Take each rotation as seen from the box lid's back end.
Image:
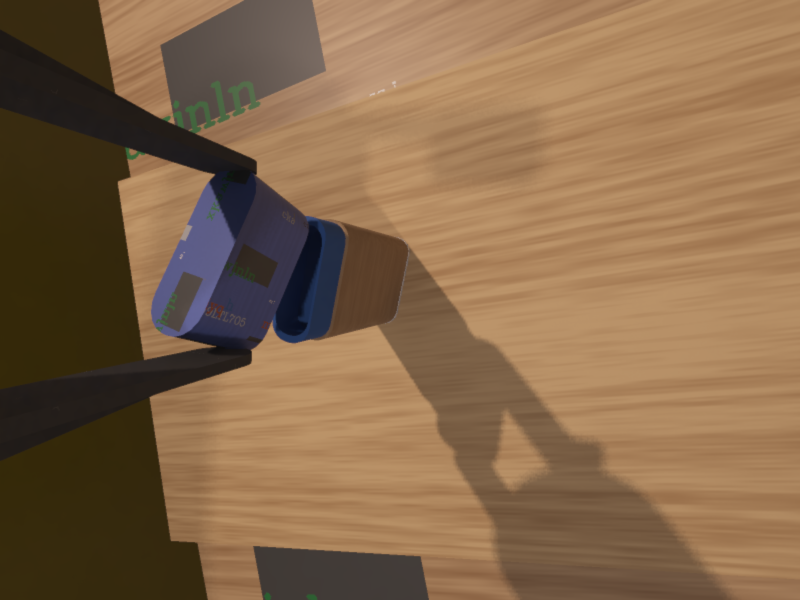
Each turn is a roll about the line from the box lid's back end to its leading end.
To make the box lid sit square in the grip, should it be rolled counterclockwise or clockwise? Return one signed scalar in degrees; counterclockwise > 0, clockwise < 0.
11
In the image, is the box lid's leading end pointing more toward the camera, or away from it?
away
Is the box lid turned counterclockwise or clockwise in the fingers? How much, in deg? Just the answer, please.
11° clockwise
